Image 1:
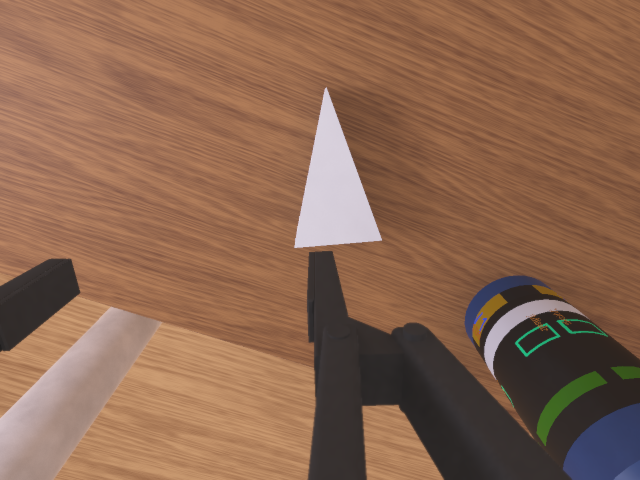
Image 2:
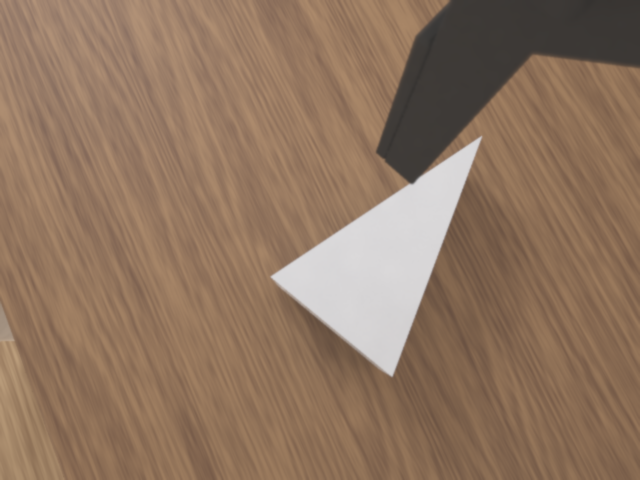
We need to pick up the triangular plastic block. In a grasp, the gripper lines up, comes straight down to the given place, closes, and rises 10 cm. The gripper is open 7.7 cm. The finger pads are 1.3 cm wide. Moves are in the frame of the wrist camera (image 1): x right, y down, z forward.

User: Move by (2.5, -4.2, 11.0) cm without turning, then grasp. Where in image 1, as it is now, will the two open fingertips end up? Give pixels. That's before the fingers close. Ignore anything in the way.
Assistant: (230, 191) and (354, 187)

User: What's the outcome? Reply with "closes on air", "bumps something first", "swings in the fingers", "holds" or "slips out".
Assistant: bumps something first

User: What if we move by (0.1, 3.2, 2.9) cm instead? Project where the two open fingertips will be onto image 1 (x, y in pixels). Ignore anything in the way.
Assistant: (124, 347) and (314, 342)

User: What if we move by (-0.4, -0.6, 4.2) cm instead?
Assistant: (129, 252) and (304, 247)

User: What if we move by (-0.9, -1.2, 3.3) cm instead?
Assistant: (106, 239) and (290, 234)
